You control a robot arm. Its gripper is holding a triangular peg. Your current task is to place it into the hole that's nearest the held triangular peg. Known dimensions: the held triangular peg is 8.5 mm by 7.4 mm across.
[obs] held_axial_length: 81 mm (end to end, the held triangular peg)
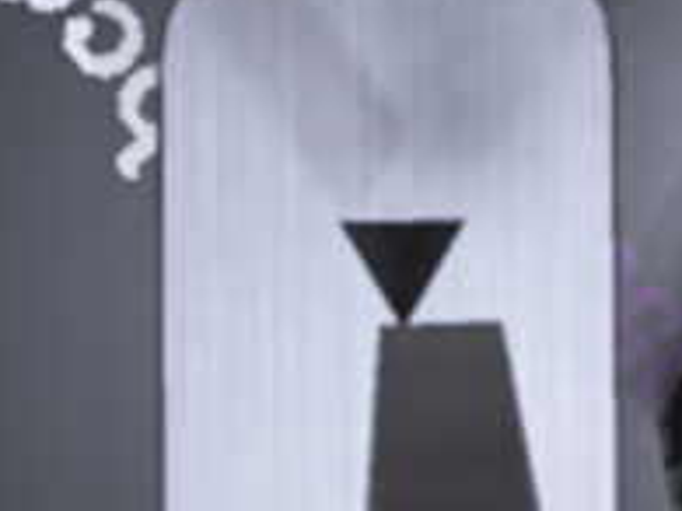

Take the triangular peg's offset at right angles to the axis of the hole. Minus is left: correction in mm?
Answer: -4 mm
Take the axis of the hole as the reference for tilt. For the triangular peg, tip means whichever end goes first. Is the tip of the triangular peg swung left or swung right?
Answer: It's swung left.
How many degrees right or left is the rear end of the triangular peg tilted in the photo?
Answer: 3° right.
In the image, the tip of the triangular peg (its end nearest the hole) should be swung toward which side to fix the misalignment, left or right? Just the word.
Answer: right
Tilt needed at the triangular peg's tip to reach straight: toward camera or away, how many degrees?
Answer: Toward, 5°
